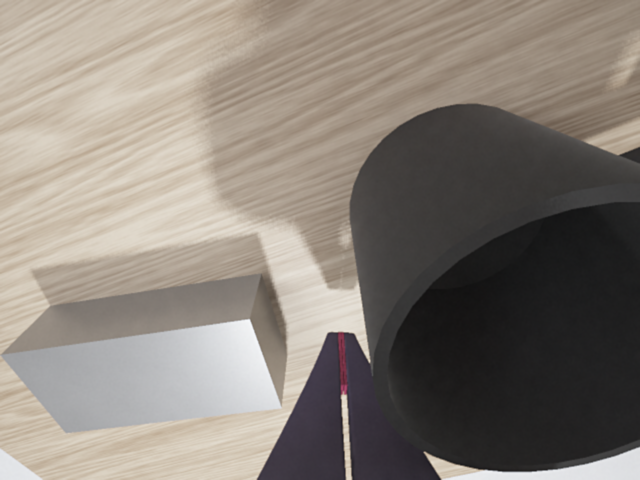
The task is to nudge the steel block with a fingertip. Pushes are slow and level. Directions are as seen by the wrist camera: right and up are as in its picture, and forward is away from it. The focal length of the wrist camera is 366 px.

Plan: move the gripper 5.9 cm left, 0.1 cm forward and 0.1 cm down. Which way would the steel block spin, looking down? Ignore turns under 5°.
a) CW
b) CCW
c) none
b

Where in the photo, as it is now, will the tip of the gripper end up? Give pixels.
[213, 336]

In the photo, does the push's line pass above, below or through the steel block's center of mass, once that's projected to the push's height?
Above it
